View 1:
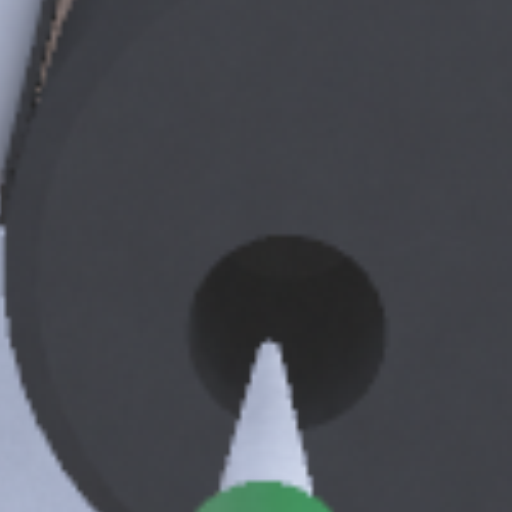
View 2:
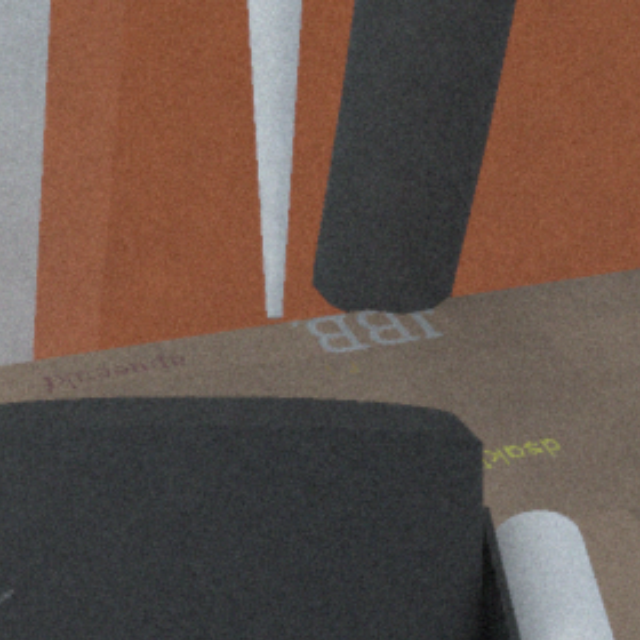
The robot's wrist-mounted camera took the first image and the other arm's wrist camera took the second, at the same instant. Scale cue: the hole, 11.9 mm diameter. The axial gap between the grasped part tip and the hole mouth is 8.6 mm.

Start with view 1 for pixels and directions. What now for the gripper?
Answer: It's lined up and straight, so guide it straight in.

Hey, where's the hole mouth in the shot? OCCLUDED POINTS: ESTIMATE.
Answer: (286, 333)

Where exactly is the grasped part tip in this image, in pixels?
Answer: (269, 351)

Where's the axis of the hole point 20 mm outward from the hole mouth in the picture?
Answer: (285, 426)

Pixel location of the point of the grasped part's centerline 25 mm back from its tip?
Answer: (266, 478)

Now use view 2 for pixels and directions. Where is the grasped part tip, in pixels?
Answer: (274, 317)

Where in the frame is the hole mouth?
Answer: (258, 422)

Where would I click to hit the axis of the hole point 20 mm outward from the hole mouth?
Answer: (259, 179)

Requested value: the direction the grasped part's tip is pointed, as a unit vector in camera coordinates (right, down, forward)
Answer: [0.00, 1.00, 0.03]

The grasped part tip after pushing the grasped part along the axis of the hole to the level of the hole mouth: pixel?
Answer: (274, 422)

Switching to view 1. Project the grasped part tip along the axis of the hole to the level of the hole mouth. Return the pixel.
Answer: (270, 314)
